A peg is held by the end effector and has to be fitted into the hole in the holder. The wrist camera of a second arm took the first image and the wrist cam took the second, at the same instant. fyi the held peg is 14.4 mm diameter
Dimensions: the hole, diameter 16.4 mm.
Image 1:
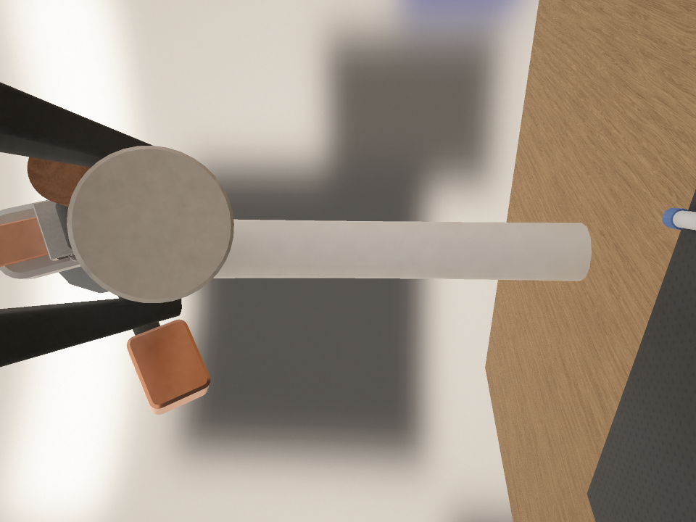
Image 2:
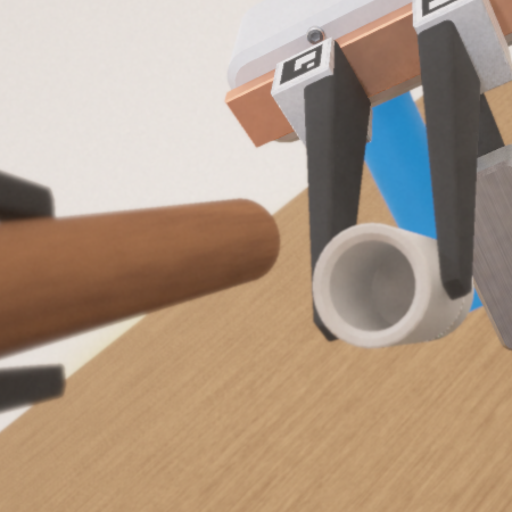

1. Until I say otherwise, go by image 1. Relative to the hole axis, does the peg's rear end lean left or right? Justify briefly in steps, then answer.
Tip at [65, 169]
10 mm back along its center line: [76, 176]
If it were straight, that would be at [68, 177]
The difference has a component of 8.2 px right
At about 4.96 px/mm, that's 8.2 / 4.96 = 1.7 mm
Its rear end leans asin(1.7 / 10) = 10° that way, so its tip points left
Answer: Right
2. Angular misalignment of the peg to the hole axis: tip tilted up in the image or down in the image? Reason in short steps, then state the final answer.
Tip at [65, 169]
10 mm back along its center line: [76, 176]
If it were straight, that would be at [68, 177]
The difference has a component of 1.8 px up in the image
At about 4.4 px/mm, that's 1.8 / 4.4 = 0.4 mm
Its rear end leans asin(0.4 / 10) = 2° that way, so its tip points down in the image
Answer: Down
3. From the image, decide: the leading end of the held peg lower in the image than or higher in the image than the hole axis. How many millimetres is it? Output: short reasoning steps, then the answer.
Tip at [65, 169], hole at [139, 238]
Gap along the axis ≈ 12.8 mm
Pushed straight in, it lands at [61, 157]
Its miss has a component of 76.5 px up in the image
Scale that way ≈ 5.17 px/mm
Offset = 76.5 / 5.17 = 14.8 mm
Answer: Higher, 14.8 mm
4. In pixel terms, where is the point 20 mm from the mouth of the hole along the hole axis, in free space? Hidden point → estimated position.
[133, 243]
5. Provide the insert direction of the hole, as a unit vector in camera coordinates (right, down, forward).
[0.42, -0.02, -0.91]
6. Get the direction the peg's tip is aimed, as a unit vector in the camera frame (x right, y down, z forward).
[0.26, 0.02, -0.96]
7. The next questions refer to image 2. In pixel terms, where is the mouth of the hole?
[369, 285]
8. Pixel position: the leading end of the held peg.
[241, 240]
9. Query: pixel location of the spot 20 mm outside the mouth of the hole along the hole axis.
[326, 282]
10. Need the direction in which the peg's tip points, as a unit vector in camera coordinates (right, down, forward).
[0.36, -0.19, 0.92]
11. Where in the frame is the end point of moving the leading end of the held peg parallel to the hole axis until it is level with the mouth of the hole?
[274, 245]
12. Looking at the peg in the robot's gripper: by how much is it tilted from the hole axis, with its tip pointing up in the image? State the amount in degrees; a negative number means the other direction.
9
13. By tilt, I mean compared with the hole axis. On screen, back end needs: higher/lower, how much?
Higher, 9°
